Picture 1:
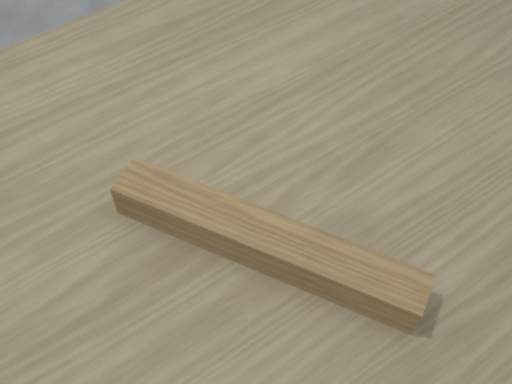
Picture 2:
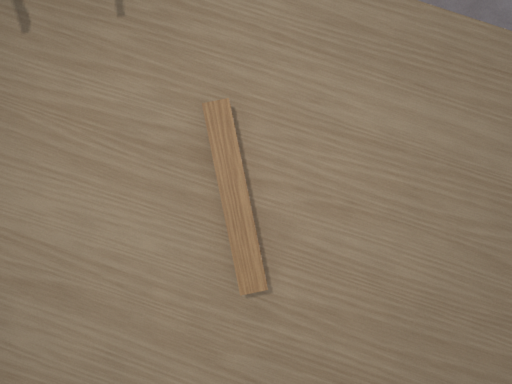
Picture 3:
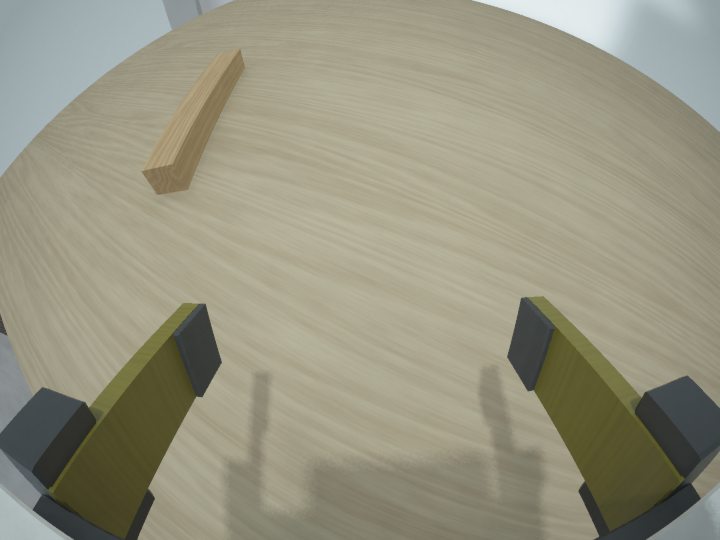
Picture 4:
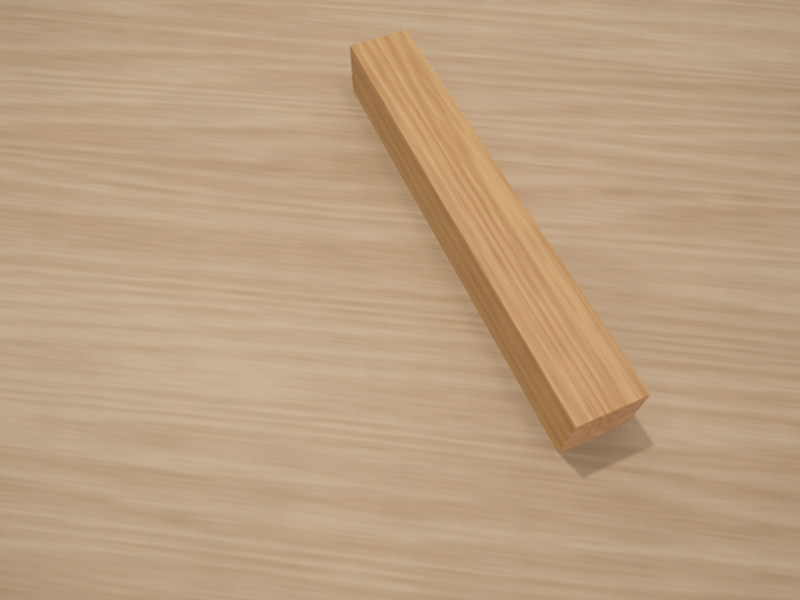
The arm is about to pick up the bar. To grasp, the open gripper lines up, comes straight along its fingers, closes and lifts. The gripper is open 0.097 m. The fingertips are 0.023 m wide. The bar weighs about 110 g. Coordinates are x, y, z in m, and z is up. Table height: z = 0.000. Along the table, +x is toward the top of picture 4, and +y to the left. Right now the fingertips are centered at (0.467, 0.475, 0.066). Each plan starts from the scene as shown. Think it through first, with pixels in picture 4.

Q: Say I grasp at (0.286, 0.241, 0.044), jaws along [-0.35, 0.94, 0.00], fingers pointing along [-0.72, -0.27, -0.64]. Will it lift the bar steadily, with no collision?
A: Open fingertips: (372, 228) and (595, 162)
Their height above the table: 0.044 m
Way in: clear.
Between the pads: nothing. They close 0.008 m to the side of it.
Answer: No.

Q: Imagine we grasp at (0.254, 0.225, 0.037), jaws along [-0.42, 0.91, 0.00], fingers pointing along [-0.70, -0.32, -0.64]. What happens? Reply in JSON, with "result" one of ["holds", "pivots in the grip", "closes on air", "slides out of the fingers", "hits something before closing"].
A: Open fingertips: (416, 317) and (637, 229)
Their height above the table: 0.037 m
Way in: clear.
The fingers overlap it by 0.001 m from their tips.
They meet a corner or a slope.
That's too steep for friction to hold.
Answer: {"result": "slides out of the fingers"}

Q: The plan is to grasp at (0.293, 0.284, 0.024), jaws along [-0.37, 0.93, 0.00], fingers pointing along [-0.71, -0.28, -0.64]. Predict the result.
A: Open fingertips: (270, 246) and (483, 180)
Their height above the table: 0.024 m
Way in: a finger hits the bar at (466, 135).
Answer: A finger hits the bar on the way in.

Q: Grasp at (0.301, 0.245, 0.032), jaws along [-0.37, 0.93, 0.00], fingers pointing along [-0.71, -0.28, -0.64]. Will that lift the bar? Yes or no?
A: Open fingertips: (365, 218) and (573, 154)
Their height above the table: 0.032 m
Way in: clear.
The fingers overlap it by 0.008 m from their tips.
Width at the pads: 0.030 m
Once gripped, the pads press on it head-on.
Weight: about 110 g
Center of mass: (471, 211)
The pads can hold that.
Answer: Yes
